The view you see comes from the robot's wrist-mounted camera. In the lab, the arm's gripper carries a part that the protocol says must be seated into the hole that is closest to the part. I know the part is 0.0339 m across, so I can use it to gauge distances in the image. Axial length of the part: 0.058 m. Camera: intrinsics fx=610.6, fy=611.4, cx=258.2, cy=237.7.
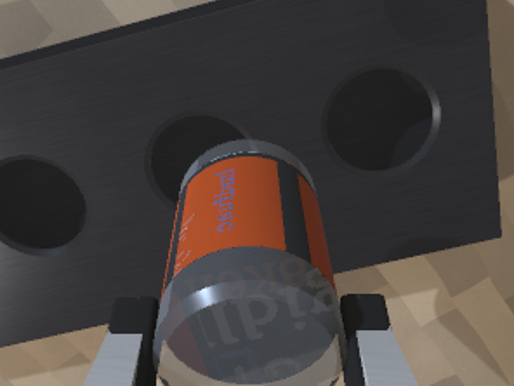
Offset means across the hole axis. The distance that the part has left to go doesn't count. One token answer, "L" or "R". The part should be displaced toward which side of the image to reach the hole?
L

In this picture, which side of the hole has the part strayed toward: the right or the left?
It has strayed toward the right.

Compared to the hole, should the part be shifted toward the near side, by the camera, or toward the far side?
Toward the far side, 14.4 mm.

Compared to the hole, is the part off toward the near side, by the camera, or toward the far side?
Toward the near side, 14.4 mm.

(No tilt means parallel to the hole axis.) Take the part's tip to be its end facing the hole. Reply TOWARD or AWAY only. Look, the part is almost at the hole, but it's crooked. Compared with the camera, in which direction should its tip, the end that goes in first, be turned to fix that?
AWAY
